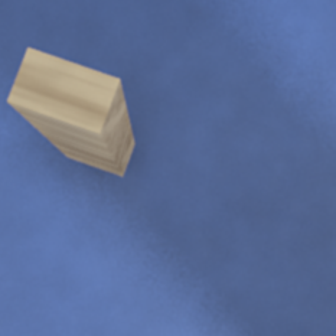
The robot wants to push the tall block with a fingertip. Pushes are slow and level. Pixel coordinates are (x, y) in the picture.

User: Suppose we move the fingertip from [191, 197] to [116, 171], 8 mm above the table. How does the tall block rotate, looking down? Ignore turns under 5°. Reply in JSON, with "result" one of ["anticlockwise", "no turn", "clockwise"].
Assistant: {"result": "clockwise"}
